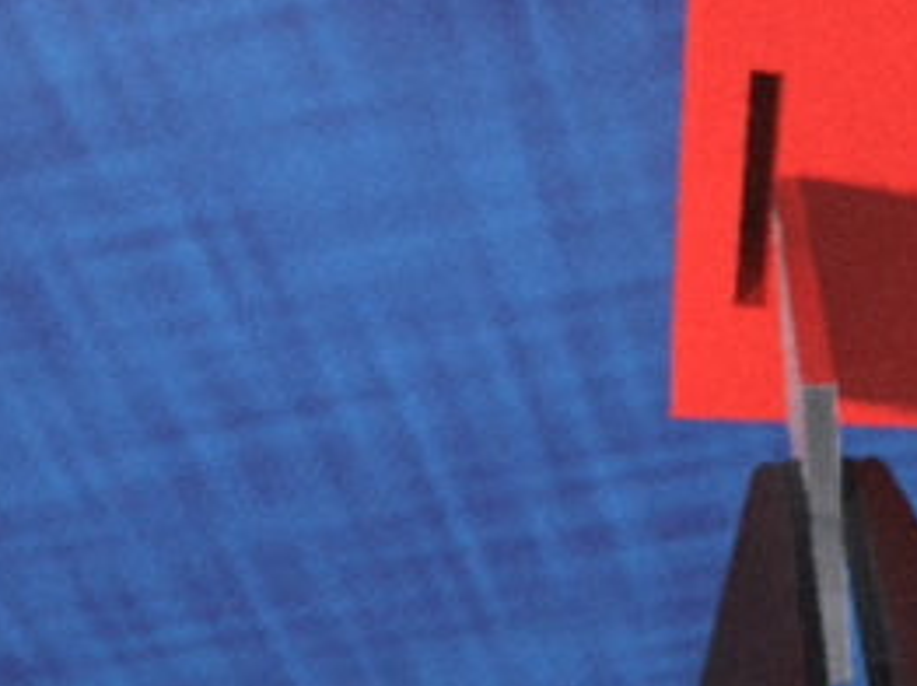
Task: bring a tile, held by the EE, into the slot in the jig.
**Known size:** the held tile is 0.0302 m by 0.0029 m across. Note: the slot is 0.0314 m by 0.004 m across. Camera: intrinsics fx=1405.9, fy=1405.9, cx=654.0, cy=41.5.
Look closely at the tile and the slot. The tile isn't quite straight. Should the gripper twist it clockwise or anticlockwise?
clockwise
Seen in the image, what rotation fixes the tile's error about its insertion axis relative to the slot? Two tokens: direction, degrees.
clockwise 7
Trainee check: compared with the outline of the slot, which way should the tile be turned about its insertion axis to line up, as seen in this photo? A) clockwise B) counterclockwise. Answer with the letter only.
A
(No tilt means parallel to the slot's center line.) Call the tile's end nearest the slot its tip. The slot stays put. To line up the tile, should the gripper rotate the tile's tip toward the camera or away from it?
Rotate the tip 8° toward the camera.
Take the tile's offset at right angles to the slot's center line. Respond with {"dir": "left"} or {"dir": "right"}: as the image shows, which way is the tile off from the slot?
{"dir": "right"}
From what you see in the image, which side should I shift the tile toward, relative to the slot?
The left
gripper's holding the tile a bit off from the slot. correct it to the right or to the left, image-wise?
to the left
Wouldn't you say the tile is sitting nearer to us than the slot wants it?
No
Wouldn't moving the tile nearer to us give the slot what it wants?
Yes
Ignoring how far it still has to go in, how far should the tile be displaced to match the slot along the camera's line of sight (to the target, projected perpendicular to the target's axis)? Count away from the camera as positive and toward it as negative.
-12.5 mm
